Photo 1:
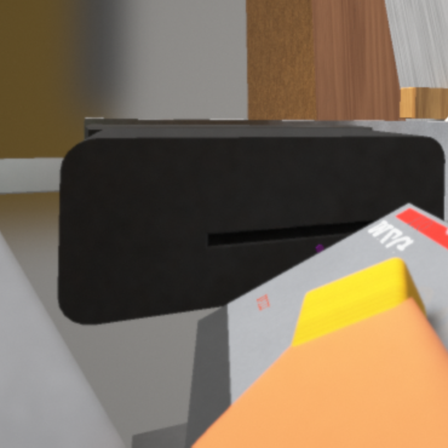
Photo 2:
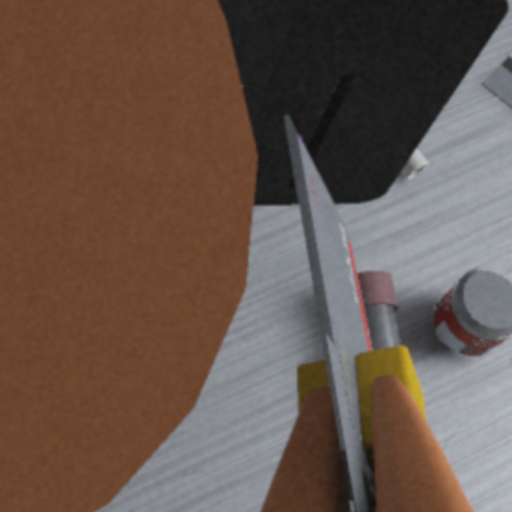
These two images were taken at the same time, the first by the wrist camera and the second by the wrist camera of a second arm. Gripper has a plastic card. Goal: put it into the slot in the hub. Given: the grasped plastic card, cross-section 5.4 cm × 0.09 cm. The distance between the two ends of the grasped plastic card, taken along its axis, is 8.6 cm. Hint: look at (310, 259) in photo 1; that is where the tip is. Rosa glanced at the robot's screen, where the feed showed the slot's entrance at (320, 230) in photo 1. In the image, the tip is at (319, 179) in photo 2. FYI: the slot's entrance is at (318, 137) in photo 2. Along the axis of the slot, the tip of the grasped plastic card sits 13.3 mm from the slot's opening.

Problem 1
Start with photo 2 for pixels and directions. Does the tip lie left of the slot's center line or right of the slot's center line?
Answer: Left
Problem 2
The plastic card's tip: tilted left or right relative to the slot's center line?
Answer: Left
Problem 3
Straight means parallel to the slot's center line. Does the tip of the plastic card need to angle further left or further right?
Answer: Further right
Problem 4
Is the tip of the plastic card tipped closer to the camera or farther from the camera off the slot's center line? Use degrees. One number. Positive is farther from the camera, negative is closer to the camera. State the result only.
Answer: +7
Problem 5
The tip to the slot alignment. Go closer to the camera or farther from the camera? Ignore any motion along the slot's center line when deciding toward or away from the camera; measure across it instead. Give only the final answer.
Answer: Farther
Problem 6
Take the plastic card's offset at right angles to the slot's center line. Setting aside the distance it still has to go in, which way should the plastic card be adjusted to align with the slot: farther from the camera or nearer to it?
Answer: Farther
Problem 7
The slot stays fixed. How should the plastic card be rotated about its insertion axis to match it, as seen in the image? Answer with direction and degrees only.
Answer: clockwise 26 degrees
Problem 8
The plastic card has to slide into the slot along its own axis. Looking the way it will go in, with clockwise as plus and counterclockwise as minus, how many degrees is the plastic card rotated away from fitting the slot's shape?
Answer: -26°
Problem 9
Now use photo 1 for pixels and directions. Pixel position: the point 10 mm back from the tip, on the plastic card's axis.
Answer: (318, 273)
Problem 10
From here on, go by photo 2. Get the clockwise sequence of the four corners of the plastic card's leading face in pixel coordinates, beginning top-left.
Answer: (285, 119), (290, 117), (348, 230), (344, 231)
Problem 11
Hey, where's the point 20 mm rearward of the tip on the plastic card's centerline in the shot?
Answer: (334, 260)
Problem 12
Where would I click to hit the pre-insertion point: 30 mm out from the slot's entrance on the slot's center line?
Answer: (336, 262)
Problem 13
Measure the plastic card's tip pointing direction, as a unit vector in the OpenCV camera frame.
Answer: [-0.06, -0.83, 0.55]
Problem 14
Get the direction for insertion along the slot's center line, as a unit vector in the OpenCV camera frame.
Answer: [-0.05, -0.90, 0.44]
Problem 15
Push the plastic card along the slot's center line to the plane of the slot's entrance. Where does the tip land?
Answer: (311, 124)
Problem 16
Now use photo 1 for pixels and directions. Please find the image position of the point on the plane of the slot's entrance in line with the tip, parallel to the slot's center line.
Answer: (295, 245)
